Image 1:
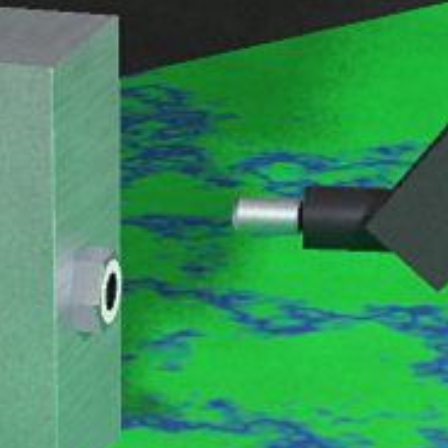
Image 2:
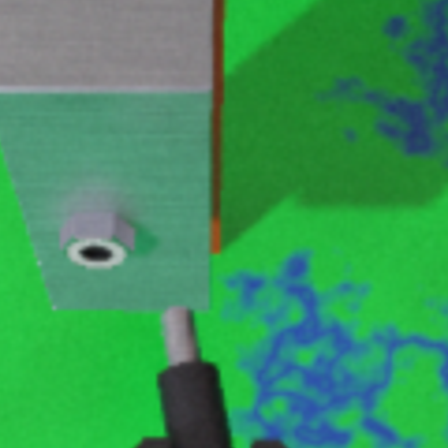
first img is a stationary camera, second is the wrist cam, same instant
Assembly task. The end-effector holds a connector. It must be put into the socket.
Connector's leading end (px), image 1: (234, 214)
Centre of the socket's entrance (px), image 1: (111, 291)
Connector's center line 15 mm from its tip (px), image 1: (329, 218)
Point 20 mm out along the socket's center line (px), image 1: (236, 304)
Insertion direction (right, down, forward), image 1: [-0.97, -0.10, 0.23]
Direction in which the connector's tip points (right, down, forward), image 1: [-1.00, -0.04, 0.06]
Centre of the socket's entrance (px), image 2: (96, 253)
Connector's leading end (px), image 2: (176, 311)
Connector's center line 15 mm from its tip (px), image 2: (191, 397)
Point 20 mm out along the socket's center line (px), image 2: (91, 359)
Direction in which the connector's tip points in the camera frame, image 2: [-0.16, -0.93, 0.34]
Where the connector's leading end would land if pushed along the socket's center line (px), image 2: (178, 226)
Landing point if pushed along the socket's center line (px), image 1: (138, 205)
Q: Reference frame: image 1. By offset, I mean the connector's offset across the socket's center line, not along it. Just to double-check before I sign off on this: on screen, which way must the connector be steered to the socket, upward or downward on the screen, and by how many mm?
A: Downward, 13.8 mm
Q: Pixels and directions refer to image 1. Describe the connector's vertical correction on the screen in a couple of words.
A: Move it down
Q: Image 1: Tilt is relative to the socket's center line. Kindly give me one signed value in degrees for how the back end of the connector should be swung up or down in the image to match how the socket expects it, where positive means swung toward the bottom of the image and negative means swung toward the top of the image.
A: +3°
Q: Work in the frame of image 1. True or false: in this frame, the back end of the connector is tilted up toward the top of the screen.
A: True
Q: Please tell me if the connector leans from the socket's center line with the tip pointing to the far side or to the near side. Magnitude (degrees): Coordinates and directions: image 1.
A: 10 degrees to the near side
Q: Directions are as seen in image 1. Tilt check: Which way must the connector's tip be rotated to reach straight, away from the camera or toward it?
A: The tip must be rotated 10° away from the camera.
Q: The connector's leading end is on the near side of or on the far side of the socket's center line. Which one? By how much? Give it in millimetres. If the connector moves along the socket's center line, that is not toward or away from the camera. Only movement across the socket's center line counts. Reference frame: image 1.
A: 10.5 mm to the far side
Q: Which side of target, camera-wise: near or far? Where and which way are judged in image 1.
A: Far.
